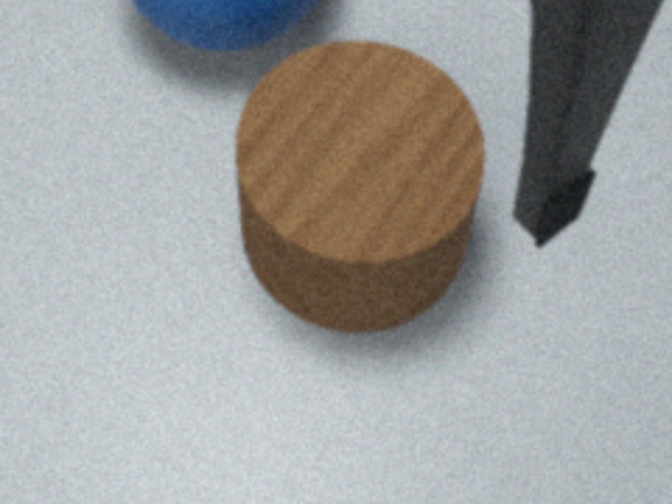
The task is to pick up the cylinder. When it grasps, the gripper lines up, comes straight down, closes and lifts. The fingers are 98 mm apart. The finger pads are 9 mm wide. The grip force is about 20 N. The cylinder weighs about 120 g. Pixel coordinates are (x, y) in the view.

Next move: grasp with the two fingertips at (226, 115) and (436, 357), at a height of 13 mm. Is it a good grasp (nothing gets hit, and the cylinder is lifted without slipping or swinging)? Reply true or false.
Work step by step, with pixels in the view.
Way in: clear.
The fingers overlap it by 37 mm from their tips.
Width at the pads: 66 mm
Once gripped, the pads press on it about 10° from head-on.
Weight: about 120 g
Center of mass: (356, 186), 12 mm horizontally from the middle of where it's gripped
The pads can hold that.
Answer: true
